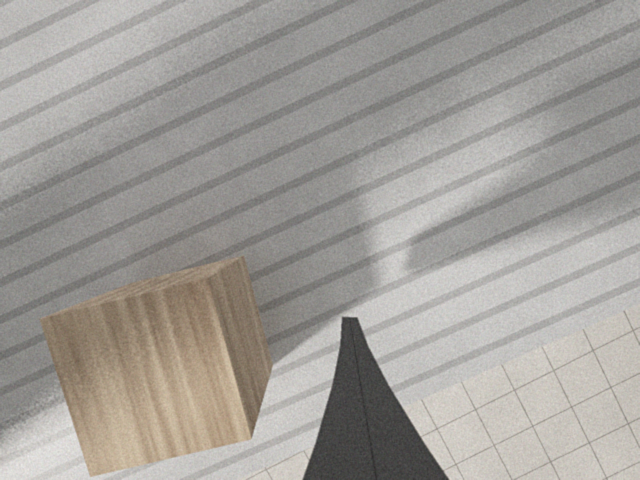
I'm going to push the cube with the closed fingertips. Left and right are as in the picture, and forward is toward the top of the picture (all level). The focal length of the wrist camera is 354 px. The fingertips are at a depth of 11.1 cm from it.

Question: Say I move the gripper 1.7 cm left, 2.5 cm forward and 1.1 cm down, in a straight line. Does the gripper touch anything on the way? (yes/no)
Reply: no

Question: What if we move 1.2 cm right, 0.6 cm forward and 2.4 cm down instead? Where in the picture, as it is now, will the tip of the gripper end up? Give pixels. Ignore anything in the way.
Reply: (374, 292)

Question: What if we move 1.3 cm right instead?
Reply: (388, 330)
